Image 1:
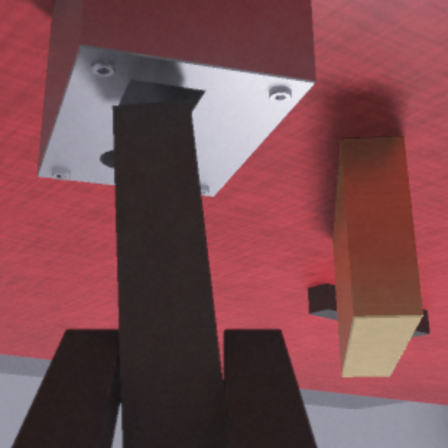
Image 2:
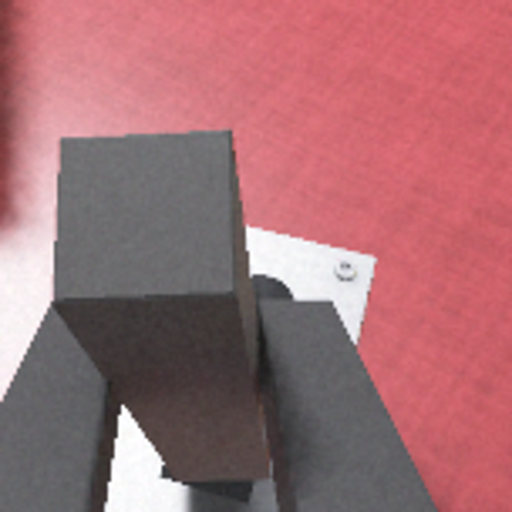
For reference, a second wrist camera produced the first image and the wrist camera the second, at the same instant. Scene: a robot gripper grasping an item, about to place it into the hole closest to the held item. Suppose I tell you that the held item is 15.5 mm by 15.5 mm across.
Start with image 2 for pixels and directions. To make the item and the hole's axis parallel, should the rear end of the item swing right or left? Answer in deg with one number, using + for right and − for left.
4

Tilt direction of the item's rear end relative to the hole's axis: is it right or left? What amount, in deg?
Left, 4 deg

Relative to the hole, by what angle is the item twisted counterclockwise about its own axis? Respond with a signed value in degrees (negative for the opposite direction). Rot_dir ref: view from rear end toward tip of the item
17

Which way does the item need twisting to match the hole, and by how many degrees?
Clockwise, 17°

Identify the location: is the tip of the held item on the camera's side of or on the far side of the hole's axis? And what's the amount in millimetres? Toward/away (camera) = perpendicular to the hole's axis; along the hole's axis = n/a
Camera's side, 0.1 mm

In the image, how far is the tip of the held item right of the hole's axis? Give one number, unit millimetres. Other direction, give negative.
1.0

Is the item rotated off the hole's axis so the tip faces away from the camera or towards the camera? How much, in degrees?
Away, 17 deg

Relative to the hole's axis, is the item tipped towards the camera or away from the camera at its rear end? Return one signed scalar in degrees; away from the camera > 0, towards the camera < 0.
-17
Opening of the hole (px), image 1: (159, 102)
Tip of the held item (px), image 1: (153, 127)
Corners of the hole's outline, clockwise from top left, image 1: (130, 79), (206, 90), (185, 123), (114, 113)
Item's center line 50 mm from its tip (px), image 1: (169, 350)
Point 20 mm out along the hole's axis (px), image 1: (156, 192)
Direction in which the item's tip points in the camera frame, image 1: [-0.09, -0.75, 0.66]
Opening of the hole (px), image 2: (216, 448)
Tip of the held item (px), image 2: (222, 433)
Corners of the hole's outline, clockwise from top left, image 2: (186, 397), (271, 421), (248, 503), (158, 477)
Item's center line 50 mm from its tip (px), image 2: (196, 359)
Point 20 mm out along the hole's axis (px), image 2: (218, 390)
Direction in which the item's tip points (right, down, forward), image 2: [0.09, 0.46, 0.88]
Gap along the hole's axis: 6.0 mm
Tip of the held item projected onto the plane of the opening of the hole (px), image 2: (221, 449)
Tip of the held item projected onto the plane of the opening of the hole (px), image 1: (154, 101)
